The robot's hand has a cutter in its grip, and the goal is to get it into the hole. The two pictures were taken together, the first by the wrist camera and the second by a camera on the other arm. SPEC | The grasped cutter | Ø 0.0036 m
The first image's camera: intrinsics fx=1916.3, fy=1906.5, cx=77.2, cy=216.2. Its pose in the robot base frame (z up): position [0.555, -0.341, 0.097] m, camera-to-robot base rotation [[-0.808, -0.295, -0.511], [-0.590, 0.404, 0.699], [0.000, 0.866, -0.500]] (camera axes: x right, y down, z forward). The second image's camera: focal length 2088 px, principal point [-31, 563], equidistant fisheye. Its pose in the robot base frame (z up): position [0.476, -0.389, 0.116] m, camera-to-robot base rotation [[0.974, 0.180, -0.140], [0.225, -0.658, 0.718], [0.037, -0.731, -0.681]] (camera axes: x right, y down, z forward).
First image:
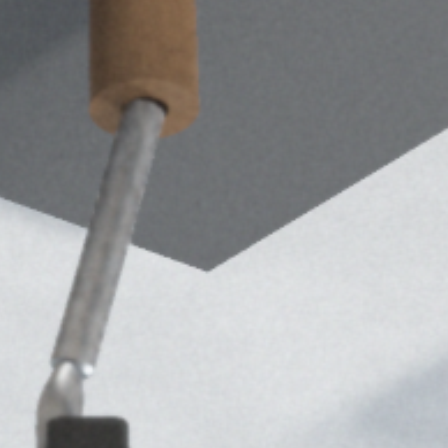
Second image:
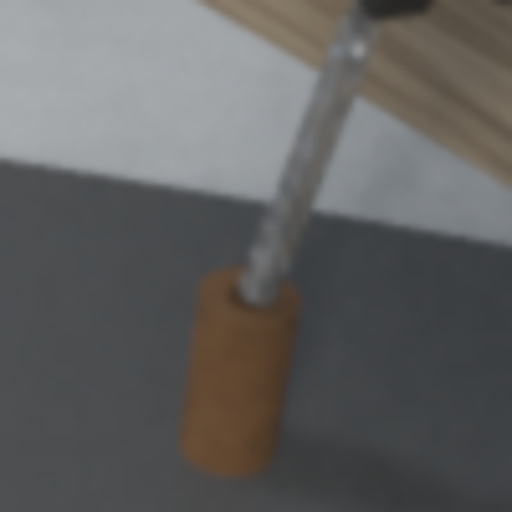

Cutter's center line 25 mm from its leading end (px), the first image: [70, 371]
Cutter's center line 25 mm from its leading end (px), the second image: [350, 50]
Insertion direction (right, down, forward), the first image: [0.00, -0.87, 0.50]
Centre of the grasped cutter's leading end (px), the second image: [255, 298]
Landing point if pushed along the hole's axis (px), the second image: [254, 302]
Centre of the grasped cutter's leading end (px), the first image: [144, 109]
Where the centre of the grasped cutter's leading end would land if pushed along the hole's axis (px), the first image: [144, 104]
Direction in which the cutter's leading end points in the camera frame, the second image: [-0.26, 0.77, 0.58]
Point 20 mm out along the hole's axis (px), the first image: [148, 321]
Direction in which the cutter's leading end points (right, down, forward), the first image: [0.25, -0.84, 0.48]
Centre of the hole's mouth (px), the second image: [249, 296]
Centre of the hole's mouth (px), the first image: [144, 110]
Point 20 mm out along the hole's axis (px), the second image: [277, 104]

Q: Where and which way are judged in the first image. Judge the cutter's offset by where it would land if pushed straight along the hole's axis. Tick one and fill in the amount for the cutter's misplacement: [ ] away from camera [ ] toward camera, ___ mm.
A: Toward camera, 0.9 mm

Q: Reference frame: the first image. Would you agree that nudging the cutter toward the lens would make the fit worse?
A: Yes

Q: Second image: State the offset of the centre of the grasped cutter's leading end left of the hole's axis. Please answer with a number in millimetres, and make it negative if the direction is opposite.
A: -0.5
